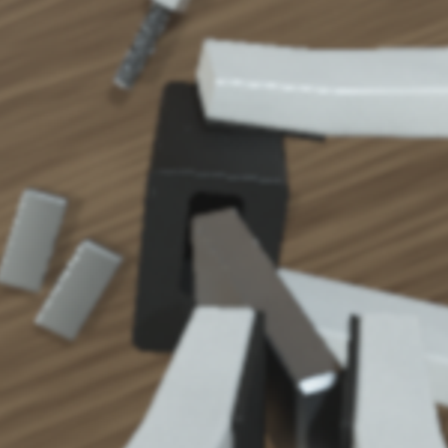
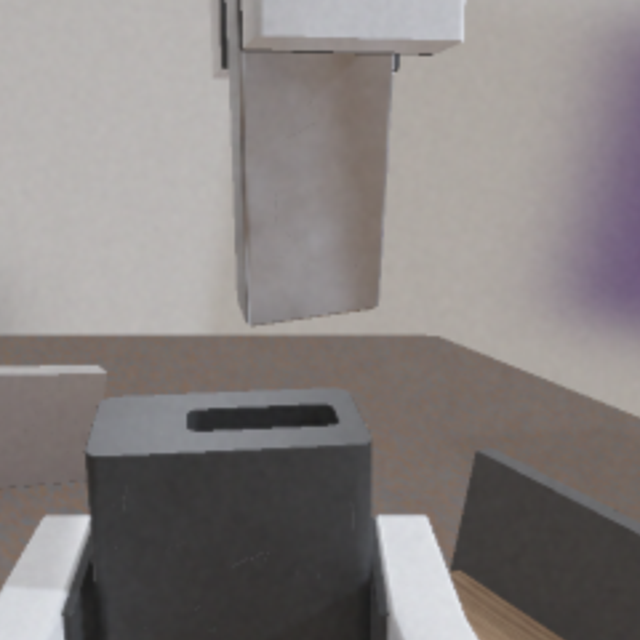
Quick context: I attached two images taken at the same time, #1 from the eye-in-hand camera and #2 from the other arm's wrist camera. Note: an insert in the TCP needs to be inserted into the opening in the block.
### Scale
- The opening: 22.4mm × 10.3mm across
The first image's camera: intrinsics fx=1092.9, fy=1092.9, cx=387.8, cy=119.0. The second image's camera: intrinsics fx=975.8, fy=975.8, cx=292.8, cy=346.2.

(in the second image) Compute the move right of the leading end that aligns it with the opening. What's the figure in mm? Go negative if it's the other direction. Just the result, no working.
-7.0
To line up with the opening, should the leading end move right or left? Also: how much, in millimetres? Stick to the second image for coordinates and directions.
Left, 7.0 mm
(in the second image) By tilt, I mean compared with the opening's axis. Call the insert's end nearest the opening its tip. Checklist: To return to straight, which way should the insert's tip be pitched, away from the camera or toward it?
The tip should be pitched 20.4° toward the camera.
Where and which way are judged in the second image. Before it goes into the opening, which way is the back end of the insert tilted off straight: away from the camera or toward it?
The back end is tilted 20.4° toward the camera.
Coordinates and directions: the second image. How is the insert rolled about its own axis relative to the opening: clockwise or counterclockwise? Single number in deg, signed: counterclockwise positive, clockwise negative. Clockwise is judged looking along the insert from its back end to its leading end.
8.6
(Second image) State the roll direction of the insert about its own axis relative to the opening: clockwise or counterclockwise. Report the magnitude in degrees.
Counterclockwise, 8.6°
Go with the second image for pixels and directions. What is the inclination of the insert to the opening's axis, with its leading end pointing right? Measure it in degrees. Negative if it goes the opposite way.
-0.5
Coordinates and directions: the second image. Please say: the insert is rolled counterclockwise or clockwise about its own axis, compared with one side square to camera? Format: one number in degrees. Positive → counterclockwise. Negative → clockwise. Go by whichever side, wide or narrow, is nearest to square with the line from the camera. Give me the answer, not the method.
15.6
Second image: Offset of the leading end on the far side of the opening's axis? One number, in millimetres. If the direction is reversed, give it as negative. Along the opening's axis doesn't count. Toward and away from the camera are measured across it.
0.6
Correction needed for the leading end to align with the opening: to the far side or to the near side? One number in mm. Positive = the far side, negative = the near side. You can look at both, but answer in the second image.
-0.6
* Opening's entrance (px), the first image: (211, 245)
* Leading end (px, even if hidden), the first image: (214, 258)
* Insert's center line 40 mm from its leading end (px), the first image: (305, 405)
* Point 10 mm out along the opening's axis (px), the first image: (210, 273)
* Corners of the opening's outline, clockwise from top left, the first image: (189, 190), (246, 195), (232, 298), (178, 294)
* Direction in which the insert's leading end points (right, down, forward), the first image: [-0.45, -0.43, 0.78]
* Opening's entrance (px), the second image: (262, 417)
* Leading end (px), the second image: (307, 307)
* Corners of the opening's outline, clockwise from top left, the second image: (186, 409), (331, 403), (341, 425), (186, 432)
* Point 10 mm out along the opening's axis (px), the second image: (260, 352)
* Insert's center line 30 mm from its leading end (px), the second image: (310, 110)
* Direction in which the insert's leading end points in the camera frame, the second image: [0.00, 0.82, 0.58]
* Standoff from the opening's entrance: 16.6 mm
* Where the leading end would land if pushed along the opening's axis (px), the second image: (308, 415)
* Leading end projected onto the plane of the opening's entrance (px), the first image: (216, 213)
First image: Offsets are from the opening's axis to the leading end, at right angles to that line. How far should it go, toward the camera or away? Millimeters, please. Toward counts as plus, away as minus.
-7.0 mm
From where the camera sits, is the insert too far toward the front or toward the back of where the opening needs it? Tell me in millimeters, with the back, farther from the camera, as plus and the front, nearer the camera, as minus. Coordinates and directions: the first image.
-7.0 mm
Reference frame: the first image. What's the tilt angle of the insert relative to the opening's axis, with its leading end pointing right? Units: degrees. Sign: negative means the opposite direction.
-20.2
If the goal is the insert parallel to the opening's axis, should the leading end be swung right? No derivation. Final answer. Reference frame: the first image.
Yes
